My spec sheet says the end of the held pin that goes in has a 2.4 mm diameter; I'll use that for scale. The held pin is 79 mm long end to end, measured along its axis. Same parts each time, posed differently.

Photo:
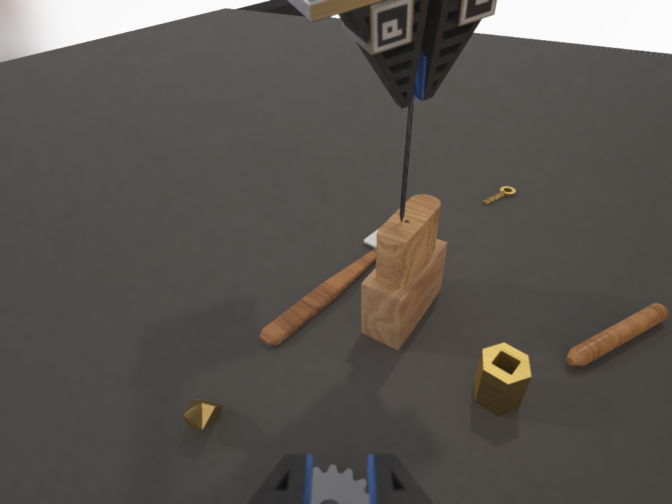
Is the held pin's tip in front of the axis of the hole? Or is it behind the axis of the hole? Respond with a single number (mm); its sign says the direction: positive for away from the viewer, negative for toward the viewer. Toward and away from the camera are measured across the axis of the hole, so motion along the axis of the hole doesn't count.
-2.1
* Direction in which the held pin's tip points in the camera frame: [-0.04, 0.95, 0.30]

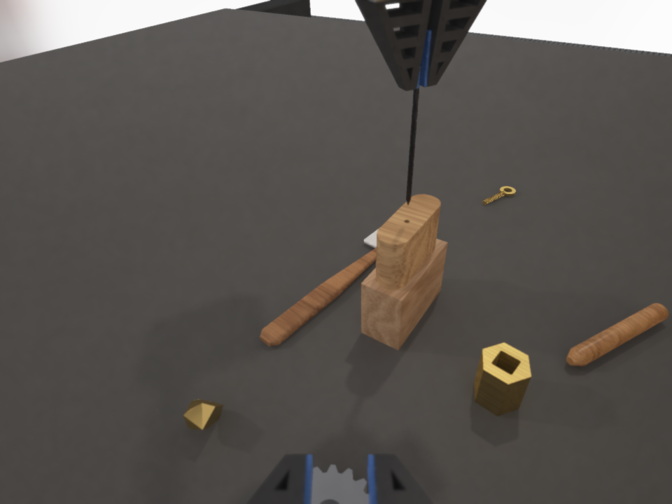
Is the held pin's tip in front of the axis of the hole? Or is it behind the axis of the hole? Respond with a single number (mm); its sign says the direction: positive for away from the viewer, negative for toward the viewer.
0.0
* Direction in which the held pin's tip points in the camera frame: [0.03, 0.79, 0.62]

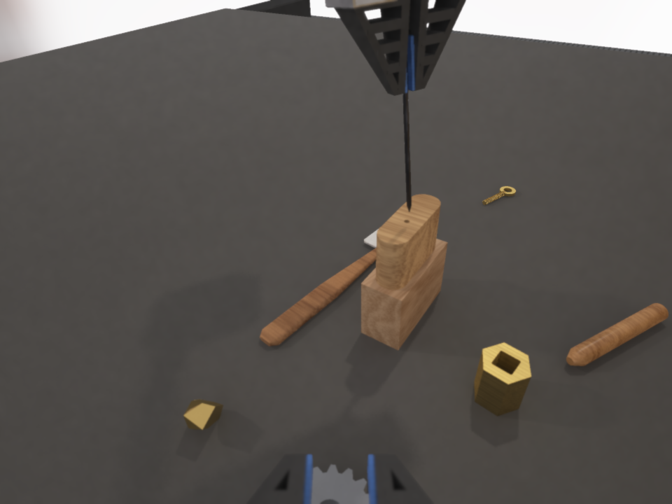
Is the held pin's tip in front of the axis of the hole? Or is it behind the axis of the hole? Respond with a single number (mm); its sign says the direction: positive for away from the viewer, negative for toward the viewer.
-1.8
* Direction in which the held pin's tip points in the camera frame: [0.11, 0.84, 0.54]

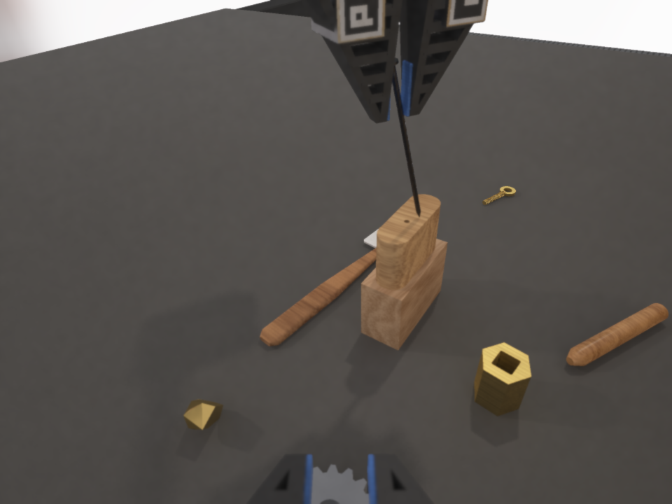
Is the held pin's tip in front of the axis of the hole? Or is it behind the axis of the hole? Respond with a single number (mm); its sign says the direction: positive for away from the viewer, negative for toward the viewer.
4.3
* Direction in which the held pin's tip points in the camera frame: [0.25, 0.70, 0.67]

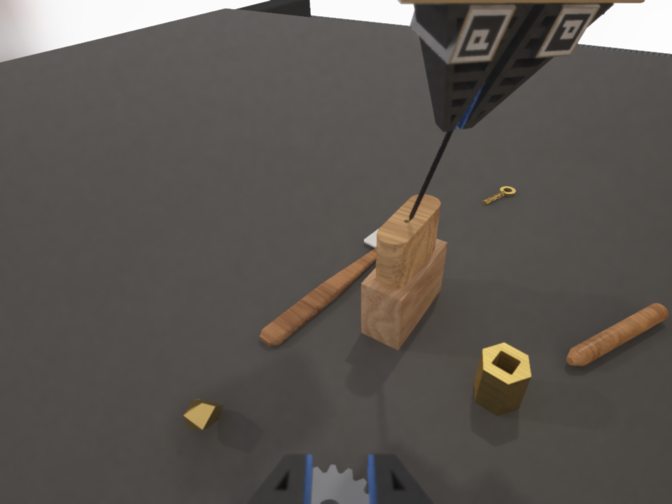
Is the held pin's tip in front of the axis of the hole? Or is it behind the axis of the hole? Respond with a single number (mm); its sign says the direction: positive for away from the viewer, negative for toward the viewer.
-0.8
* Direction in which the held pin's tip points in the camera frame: [-0.18, 0.62, 0.76]

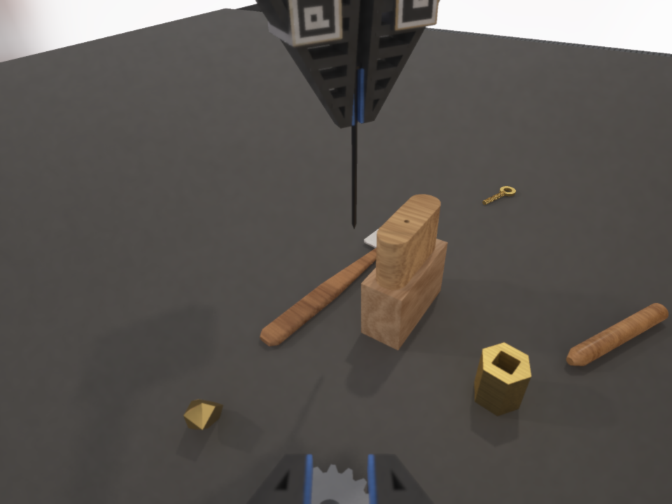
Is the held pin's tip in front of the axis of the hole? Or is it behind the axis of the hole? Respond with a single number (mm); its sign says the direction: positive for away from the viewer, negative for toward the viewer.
-7.8
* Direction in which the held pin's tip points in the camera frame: [0.02, 0.72, 0.69]

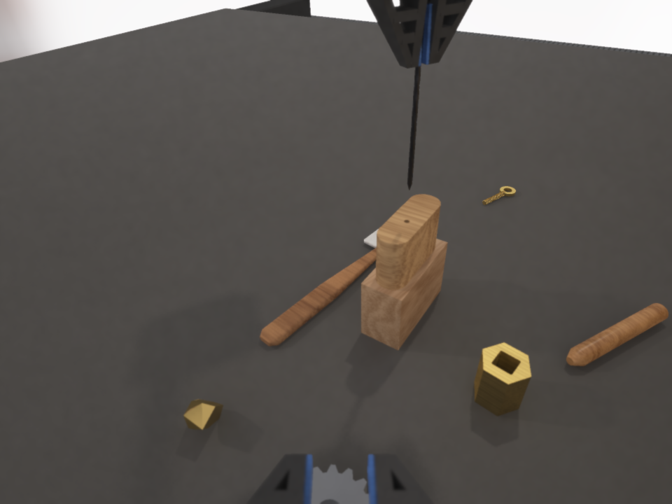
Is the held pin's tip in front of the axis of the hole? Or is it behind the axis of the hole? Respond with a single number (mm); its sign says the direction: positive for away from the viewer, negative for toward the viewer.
0.0
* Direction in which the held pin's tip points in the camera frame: [0.03, 0.79, 0.62]

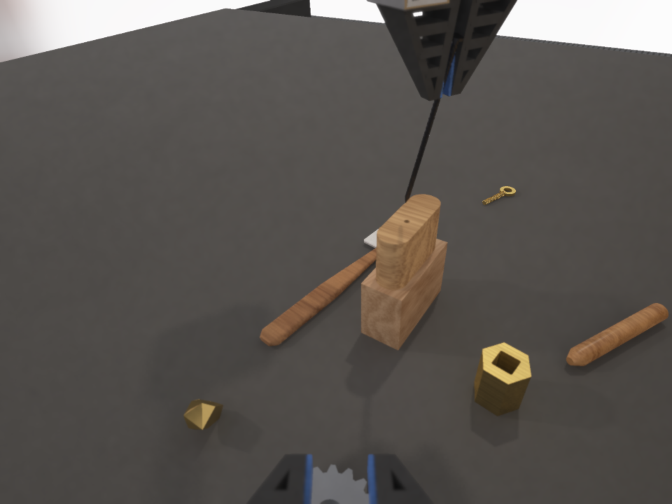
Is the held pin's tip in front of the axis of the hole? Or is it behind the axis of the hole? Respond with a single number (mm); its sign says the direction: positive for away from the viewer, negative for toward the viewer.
1.7
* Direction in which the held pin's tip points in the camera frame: [-0.12, 0.67, 0.74]
